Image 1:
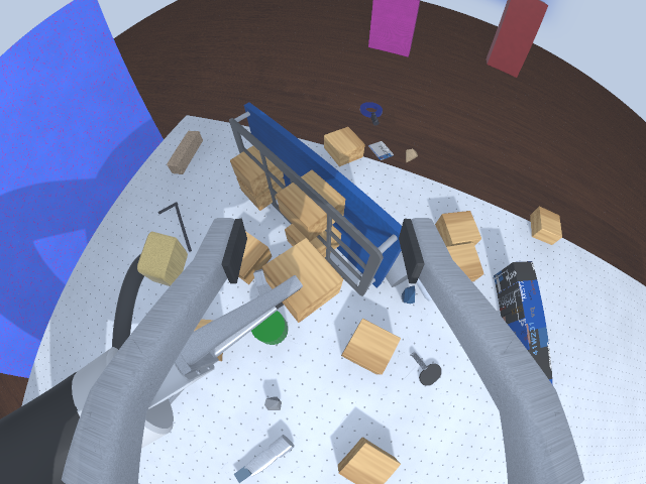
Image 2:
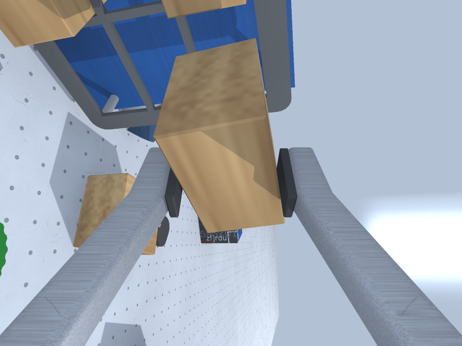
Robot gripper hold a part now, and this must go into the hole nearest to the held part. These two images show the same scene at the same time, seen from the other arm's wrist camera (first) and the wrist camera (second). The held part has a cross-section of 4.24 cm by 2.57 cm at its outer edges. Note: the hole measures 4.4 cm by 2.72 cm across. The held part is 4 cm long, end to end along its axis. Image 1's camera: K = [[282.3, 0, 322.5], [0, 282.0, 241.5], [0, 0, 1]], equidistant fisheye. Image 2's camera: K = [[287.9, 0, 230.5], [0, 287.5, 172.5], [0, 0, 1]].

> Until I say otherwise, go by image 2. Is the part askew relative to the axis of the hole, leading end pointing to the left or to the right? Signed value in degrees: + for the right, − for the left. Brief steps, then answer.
Leading end at (230, 103)
30 mm back along its center line: (230, 161)
If it were straight, that would be at (221, 165)
The difference has a component of 7.7 px to the right
At about 3.38 px/mm, that's 7.7 / 3.38 = 2.3 mm
Its back end leans asin(2.3 / 30) = 4° that way, so its leading end points to the left
Answer: -4
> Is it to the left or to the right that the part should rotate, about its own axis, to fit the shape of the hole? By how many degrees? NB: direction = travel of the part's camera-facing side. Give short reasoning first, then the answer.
Across its leading end, its midline runs from (198, 109) to (264, 96)
Matched to the hole, that would run from (198, 109) to (264, 97)
So it's rolled about 1° to the left
Answer: 1° right
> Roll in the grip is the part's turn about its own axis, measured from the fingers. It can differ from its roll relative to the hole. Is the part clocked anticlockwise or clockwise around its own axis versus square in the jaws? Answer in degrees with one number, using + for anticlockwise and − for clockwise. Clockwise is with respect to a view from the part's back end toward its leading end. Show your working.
Across its leading end, its midline runs from (198, 109) to (264, 96)
Square in the fingers, that would run from (196, 103) to (264, 103)
So it's rolled about 13° anticlockwise
Answer: 13
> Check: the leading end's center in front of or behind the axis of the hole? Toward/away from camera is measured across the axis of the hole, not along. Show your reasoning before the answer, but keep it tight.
Image 2: leading end at (230, 103), hole at (228, 57)
Image 1: leading end at (323, 265), hole at (348, 242)
Let g be the gap along the axis, d the offset away from image 2's camera, and s the offset to the right in image 2
s ≈ 3.6 mm
In image 2 it looks 15.0 mm out along the axis: 0.5 g + 0.87 d - 0.02 s = 15.0
In image 1 it looks 25.0 mm out along the axis: 0.93 g + 0.02 d - 0.36 s = 25.0
Solving: g = 28.3 mm, d = 1.1 mm
Answer: Behind
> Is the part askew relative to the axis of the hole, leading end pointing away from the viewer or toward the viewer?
Away
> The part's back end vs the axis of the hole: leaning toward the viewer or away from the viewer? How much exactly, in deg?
5° toward
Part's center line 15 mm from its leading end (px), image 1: (307, 276)
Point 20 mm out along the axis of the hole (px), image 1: (329, 258)
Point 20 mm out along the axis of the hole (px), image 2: (223, 85)
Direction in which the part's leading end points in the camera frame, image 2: [0.00, -0.73, 0.68]
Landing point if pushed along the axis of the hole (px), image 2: (236, 62)
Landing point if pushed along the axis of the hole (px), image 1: (350, 243)
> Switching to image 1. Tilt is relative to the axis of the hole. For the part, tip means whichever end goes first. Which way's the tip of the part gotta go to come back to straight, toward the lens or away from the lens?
Toward
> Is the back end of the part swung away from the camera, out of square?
No
